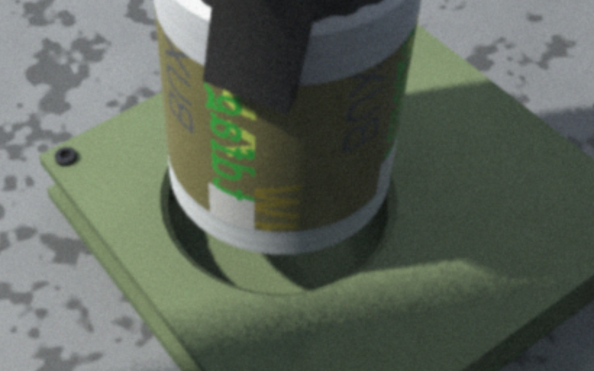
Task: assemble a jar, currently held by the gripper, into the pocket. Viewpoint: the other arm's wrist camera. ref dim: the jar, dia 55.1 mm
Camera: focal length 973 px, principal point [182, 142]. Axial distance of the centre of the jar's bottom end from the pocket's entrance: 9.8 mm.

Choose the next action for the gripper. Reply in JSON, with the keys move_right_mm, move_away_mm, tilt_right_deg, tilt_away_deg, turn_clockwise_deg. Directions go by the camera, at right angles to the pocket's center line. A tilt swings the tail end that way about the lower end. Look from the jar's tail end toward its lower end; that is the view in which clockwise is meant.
{"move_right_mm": 0.1, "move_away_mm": -0.6, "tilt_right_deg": 0, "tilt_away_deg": 0, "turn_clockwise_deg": 0}
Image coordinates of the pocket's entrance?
[277, 195]
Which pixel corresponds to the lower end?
[278, 169]
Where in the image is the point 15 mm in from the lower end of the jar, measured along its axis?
[280, 129]
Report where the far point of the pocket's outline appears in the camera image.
[281, 114]
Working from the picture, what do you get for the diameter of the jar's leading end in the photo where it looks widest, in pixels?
202 px
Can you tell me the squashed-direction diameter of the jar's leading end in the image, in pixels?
155 px
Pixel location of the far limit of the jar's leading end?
[281, 96]
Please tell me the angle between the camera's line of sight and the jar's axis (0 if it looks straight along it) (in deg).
40°
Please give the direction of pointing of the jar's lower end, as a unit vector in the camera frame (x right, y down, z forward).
[0.05, 0.66, 0.75]
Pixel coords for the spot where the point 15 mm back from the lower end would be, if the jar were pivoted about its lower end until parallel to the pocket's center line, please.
[280, 129]
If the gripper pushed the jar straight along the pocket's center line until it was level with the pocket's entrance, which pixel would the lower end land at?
[277, 193]
